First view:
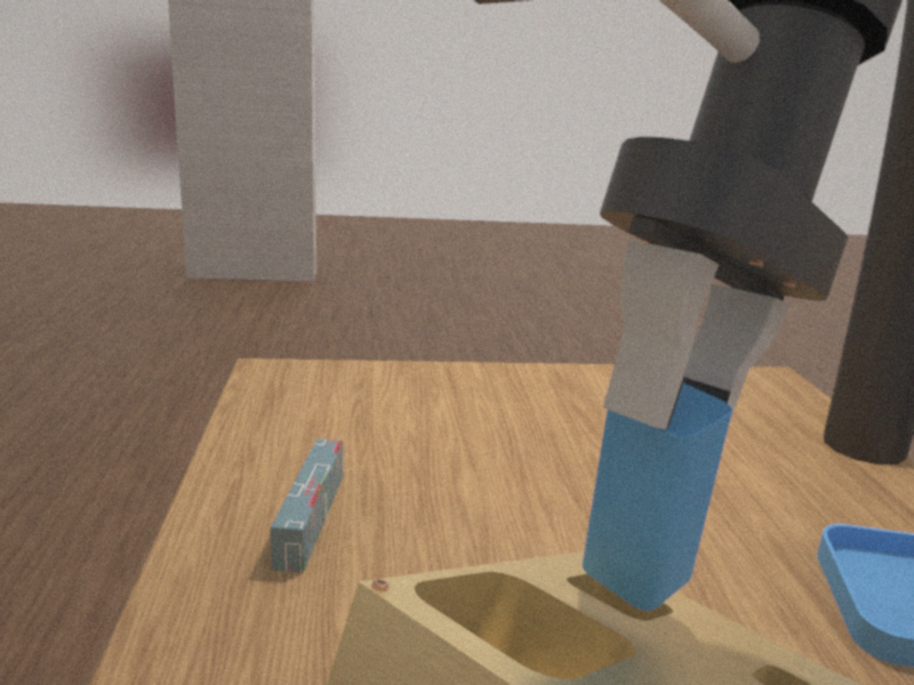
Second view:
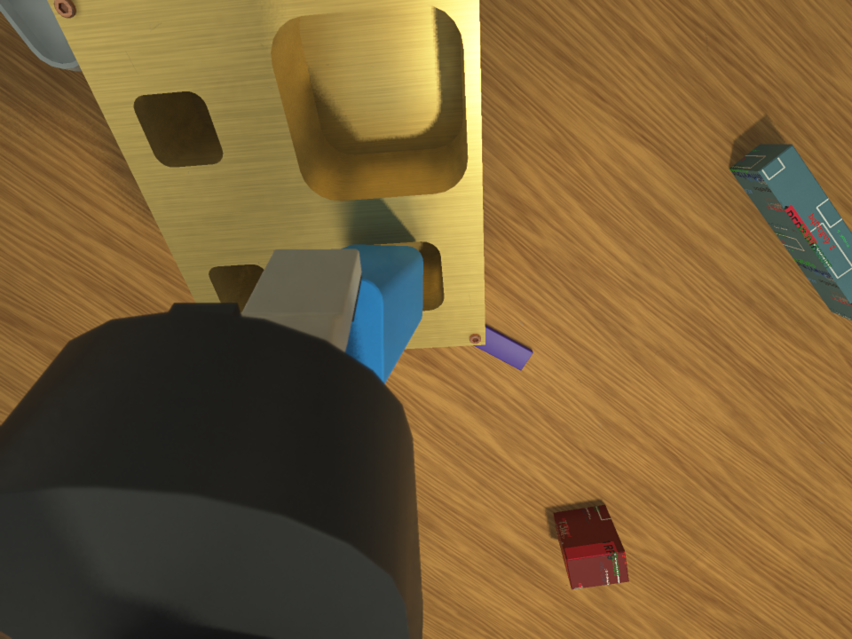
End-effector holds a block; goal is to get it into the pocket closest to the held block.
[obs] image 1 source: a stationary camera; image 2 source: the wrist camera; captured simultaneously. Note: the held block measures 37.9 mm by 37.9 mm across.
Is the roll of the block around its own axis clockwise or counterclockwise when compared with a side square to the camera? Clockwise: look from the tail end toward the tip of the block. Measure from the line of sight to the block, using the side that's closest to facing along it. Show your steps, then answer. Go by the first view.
Across its tip, its midline runs from (603, 548) to (672, 594)
Square to the camera, that would run from (594, 559) to (679, 582)
So it's rolled about 28° clockwise
Answer: clockwise
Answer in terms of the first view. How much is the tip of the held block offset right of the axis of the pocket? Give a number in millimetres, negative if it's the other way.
3.4
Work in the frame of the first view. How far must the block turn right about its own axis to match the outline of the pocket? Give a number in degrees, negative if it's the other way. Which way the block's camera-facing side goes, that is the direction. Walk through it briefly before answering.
Across its tip, its midline runs from (603, 548) to (672, 594)
Matched to the pocket, that would run from (601, 549) to (673, 592)
So it's rolled about 4° left
Answer: 4
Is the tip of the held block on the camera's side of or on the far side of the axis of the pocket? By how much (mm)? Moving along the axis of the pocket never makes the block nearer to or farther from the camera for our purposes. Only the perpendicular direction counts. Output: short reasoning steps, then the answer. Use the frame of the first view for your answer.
The first view: tip at (636, 570), pocket at (620, 595)
The second view: tip at (381, 286), pocket at (400, 279)
Let g be the gap along the axis, d the offset away from the first view's camera, and s the offset to the right in the first view
s ≈ 3.4 mm
In the first view it looks 12.2 mm out along the axis: 0.96 g + 0.28 d = 12.2
In the second view it looks -8.1 mm across the axis (right is positive): 0.54 d - 0.84 s = -8.1
Solving: g = 15.5 mm, d = -9.7 mm
Answer: 9.7 mm to the camera's side
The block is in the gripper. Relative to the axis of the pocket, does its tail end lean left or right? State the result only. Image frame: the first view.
left
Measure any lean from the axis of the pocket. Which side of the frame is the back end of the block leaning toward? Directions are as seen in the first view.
Left
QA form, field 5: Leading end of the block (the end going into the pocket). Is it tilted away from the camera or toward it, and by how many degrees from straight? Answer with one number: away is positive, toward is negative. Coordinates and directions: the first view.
26°
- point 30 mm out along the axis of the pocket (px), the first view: (640, 532)
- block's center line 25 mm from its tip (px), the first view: (645, 525)
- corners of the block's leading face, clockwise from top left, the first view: (576, 566), (627, 531), (696, 574), (646, 615)
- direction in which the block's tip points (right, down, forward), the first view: [-0.06, 0.89, 0.45]
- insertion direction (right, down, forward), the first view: [-0.30, 0.95, 0.06]
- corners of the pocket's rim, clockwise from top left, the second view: (350, 246), (439, 240), (445, 309), (365, 314)
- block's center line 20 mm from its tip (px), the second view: (371, 295)
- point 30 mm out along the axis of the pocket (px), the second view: (396, 319)
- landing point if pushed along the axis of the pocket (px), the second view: (384, 267)
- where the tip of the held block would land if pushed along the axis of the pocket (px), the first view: (625, 603)
